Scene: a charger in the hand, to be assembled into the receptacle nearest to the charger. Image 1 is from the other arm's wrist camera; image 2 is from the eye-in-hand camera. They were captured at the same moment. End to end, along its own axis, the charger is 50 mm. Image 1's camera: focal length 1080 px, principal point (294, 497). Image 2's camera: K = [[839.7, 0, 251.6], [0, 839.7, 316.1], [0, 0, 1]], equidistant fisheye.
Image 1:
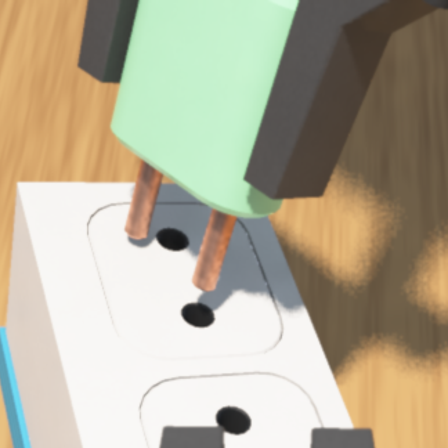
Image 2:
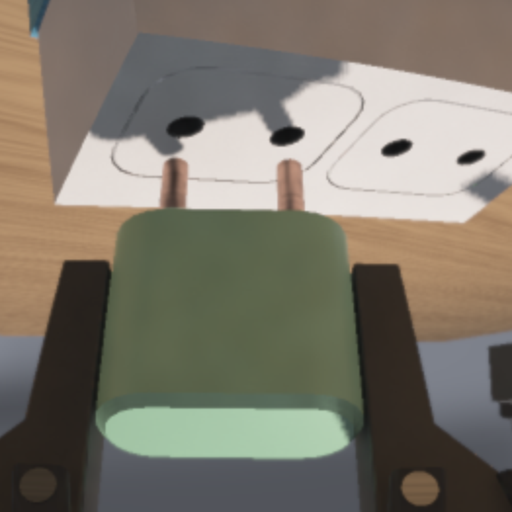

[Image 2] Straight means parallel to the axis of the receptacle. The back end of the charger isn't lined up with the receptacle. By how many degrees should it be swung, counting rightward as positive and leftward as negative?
+9°

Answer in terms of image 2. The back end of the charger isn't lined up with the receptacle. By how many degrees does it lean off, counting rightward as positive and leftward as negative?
-9°

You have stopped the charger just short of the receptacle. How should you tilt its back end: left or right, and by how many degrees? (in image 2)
Right, 9°

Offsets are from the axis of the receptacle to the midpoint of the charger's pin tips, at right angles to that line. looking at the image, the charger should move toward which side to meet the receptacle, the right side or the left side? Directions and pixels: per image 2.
the right side

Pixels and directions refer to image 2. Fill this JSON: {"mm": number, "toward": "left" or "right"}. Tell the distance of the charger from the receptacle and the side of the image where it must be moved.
{"mm": 2.1, "toward": "right"}

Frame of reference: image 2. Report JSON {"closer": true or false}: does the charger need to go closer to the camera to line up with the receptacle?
{"closer": true}

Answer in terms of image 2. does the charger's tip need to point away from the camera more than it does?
no

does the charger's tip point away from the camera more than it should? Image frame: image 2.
yes

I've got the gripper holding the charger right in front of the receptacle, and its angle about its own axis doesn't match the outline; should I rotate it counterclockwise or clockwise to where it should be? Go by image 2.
Rotate it 23° clockwise.
